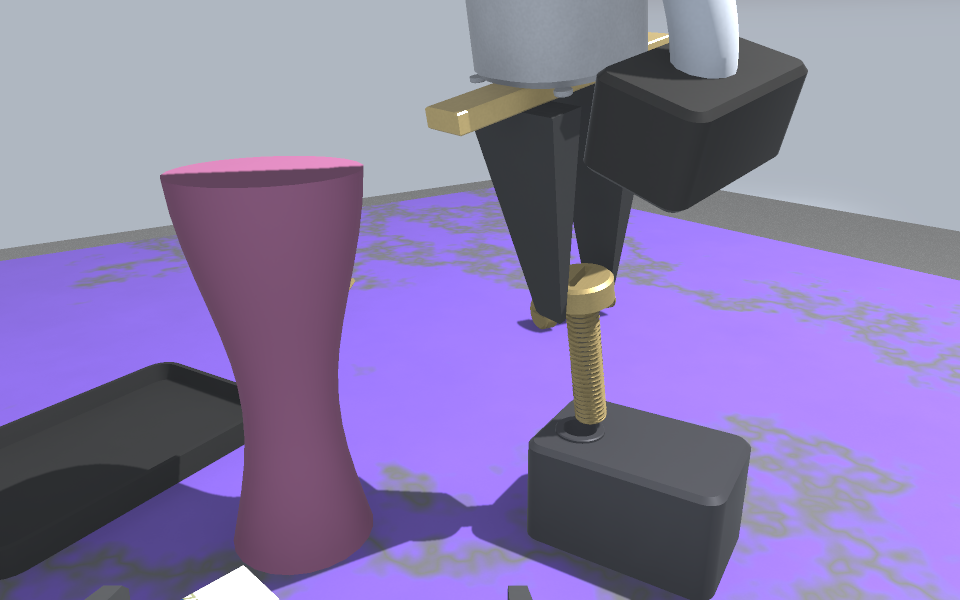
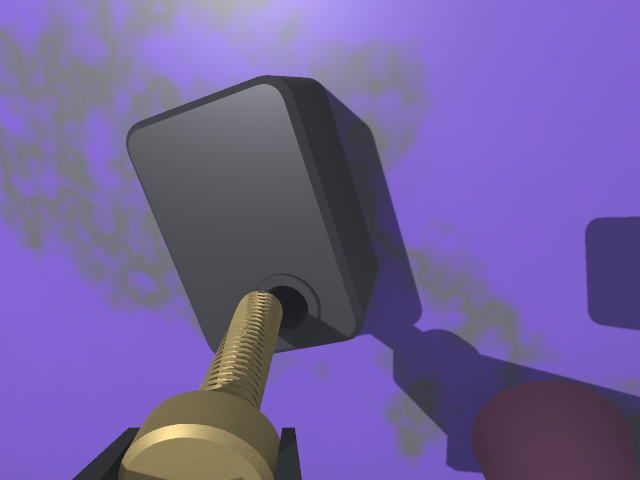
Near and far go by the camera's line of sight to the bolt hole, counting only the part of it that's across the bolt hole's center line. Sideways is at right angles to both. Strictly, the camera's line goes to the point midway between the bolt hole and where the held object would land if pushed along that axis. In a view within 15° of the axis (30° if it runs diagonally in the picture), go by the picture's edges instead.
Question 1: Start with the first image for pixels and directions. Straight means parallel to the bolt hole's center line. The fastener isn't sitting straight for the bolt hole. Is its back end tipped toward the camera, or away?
Toward
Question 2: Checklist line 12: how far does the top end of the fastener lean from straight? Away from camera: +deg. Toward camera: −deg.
-9°
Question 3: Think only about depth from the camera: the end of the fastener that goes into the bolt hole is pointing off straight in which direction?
Away from the camera
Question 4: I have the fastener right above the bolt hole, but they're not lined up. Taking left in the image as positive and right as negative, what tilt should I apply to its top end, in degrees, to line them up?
-6°
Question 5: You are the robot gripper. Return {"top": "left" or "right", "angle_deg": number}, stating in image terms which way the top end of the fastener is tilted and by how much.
{"top": "left", "angle_deg": 6}
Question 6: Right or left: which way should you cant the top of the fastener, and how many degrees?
Right, 6 degrees
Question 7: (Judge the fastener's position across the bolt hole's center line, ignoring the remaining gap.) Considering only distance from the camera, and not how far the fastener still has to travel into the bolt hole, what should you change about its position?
Move it closer to the camera
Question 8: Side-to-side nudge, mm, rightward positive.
-3.8 mm
